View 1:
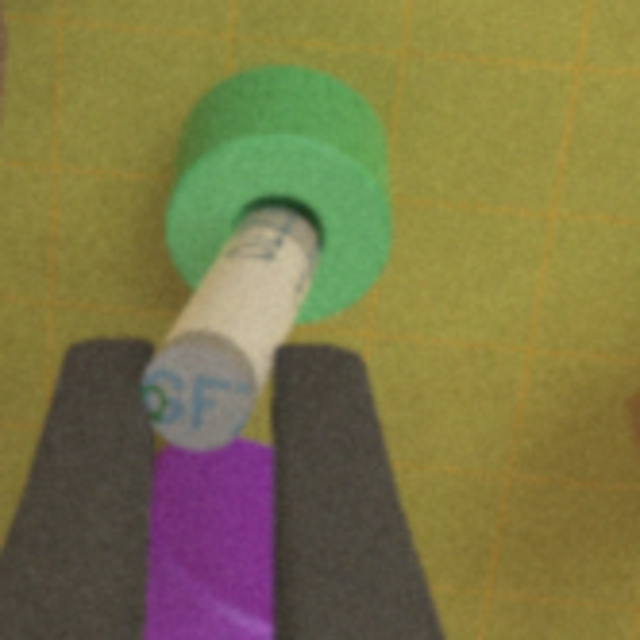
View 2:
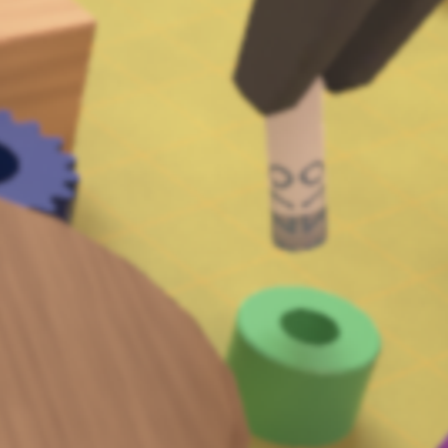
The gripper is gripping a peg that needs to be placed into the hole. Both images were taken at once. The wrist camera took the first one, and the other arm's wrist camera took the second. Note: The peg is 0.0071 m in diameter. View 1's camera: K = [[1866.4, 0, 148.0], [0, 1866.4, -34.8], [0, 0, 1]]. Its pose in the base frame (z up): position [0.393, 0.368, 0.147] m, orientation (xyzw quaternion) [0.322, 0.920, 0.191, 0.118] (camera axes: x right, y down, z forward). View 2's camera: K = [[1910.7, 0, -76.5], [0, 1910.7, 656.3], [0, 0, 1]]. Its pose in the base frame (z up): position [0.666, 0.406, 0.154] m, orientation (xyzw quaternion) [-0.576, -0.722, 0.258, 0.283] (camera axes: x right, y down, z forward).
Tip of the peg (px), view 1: [274, 251]
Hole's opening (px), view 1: [277, 235]
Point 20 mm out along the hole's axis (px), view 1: [268, 382]
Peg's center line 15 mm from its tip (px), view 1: [238, 319]
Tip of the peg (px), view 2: [299, 238]
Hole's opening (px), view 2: [309, 326]
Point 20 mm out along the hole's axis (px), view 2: [351, 193]
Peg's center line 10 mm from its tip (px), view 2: [296, 166]
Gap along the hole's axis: 10 mm
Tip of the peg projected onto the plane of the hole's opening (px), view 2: [279, 305]
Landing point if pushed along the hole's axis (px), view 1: [279, 181]
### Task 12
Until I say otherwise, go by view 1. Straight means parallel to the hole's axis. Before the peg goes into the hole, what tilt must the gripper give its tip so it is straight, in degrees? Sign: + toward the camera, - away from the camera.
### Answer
+15°
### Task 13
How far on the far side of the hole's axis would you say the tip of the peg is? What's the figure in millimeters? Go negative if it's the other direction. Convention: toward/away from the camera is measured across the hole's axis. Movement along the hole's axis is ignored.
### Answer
-5
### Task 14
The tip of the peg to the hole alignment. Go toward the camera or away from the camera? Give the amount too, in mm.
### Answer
5 mm away
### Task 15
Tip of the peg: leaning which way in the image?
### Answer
Right
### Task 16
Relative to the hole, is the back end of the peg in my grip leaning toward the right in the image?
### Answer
No
